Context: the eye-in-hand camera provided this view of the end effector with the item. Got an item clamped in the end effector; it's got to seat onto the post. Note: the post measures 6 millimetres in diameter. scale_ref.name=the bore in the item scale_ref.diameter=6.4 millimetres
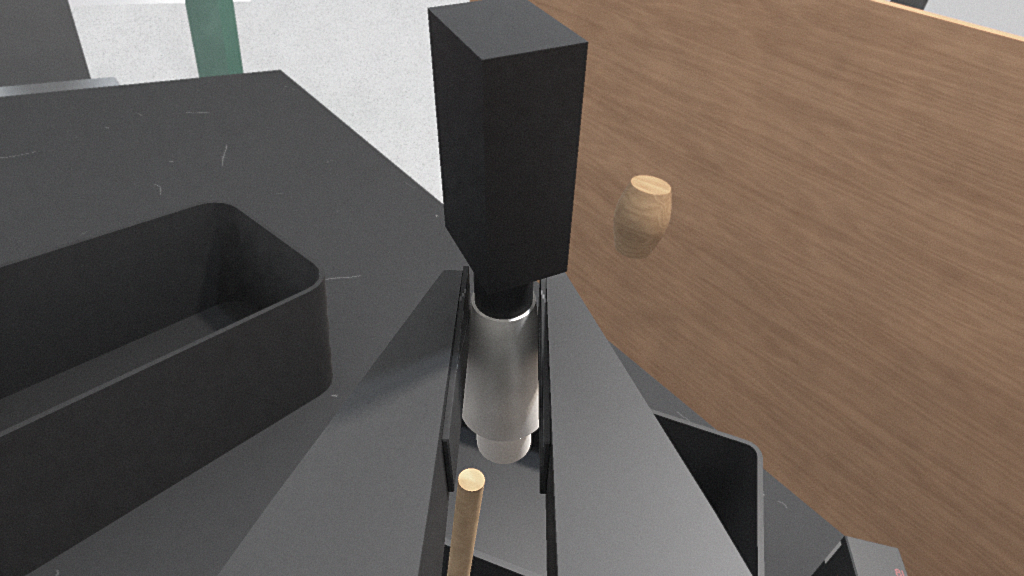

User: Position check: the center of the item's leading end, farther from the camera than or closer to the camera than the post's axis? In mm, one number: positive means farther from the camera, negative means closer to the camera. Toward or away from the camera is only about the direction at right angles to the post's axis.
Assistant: -1.5
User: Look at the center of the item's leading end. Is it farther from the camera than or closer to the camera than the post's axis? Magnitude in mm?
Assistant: closer, 1.5 mm
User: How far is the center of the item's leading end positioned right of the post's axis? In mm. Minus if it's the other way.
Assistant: 5.5
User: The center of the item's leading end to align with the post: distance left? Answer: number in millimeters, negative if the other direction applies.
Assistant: 5.5
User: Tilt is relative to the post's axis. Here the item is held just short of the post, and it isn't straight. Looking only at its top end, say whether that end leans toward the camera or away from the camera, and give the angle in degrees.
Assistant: Toward the camera, 6.0°
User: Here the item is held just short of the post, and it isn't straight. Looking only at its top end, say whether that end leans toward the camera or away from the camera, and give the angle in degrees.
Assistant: Toward the camera, 6.0°
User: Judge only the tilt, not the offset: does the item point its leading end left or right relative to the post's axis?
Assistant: right
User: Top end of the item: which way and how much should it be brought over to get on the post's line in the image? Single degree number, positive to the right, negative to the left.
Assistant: 6.0°
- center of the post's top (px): (471, 479)
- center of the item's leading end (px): (503, 440)
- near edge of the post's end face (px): (469, 491)
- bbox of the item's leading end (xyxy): [476, 418, 530, 464]
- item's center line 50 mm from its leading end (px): (503, 250)
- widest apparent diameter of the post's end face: 27 px
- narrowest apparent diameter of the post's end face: 23 px
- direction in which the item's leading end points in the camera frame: [-0.01, 0.74, 0.67]
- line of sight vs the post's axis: 35.3°
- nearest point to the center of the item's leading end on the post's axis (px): (478, 430)
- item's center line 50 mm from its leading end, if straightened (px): (540, 234)
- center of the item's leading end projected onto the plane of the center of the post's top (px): (495, 489)
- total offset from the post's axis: 5.7 mm
